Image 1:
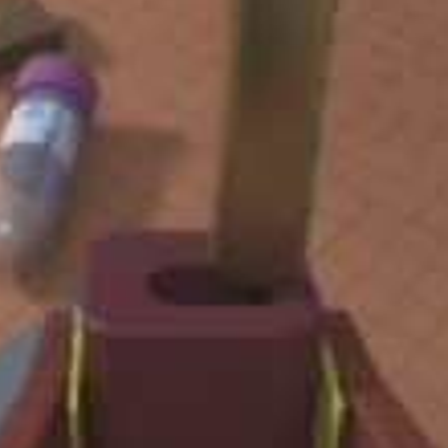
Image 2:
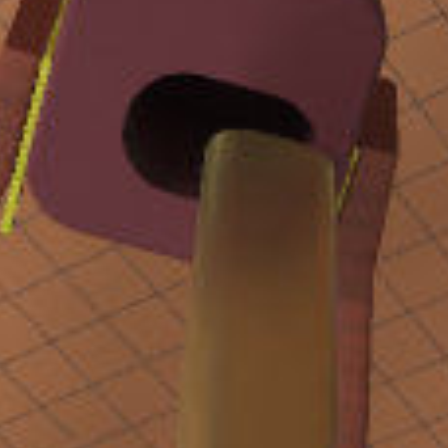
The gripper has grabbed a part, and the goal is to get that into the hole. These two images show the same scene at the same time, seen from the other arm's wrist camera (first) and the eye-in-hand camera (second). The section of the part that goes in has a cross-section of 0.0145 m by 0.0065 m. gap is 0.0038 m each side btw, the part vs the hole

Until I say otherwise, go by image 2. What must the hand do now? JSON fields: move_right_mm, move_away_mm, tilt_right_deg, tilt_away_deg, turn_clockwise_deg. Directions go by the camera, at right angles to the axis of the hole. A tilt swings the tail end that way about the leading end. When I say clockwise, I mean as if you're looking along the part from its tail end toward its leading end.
{"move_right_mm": -5.5, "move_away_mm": -0.5, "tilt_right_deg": 1, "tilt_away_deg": -7, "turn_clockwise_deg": 1}
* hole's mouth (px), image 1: (218, 284)
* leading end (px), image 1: (255, 279)
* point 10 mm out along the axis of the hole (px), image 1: (221, 222)
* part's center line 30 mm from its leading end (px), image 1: (272, 89)
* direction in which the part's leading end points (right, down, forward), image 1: [0.00, 0.83, 0.56]
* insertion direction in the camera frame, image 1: [0.01, 0.89, 0.45]
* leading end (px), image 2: (270, 151)
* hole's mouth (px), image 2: (220, 144)
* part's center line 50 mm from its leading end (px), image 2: (260, 378)
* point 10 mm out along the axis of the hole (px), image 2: (219, 172)
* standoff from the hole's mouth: 0 mm
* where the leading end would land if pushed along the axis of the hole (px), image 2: (270, 150)
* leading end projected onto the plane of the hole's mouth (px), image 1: (254, 282)
